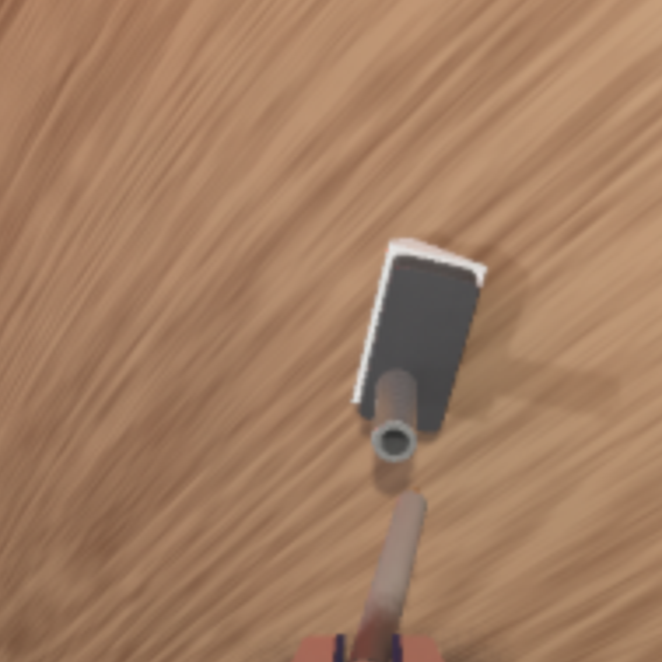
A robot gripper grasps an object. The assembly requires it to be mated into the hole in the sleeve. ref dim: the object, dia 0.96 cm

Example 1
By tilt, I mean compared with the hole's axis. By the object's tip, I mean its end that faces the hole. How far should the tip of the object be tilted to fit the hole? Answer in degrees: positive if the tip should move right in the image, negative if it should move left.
-6°

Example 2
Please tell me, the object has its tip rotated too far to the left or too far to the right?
Too far to the right.

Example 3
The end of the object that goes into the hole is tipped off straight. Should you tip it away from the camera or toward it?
toward

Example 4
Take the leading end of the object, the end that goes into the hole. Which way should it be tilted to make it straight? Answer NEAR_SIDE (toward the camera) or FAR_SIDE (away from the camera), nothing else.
NEAR_SIDE

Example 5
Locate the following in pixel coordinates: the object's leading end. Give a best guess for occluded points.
(416, 488)

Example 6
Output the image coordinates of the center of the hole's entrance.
(394, 442)

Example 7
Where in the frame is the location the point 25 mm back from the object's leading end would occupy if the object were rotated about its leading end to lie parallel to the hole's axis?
(416, 529)

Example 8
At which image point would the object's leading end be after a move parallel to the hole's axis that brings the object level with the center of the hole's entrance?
(416, 445)
